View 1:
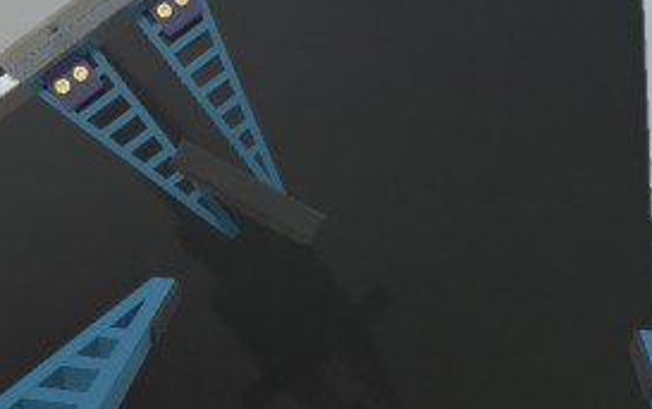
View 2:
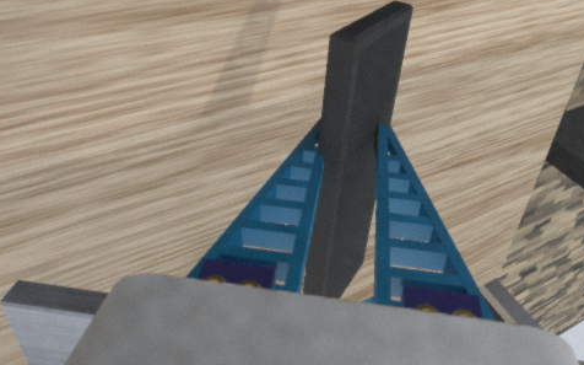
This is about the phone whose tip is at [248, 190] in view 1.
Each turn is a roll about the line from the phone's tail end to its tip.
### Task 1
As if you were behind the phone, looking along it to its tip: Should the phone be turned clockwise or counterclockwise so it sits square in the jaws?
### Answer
counterclockwise

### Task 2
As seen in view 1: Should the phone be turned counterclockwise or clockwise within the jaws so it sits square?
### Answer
clockwise
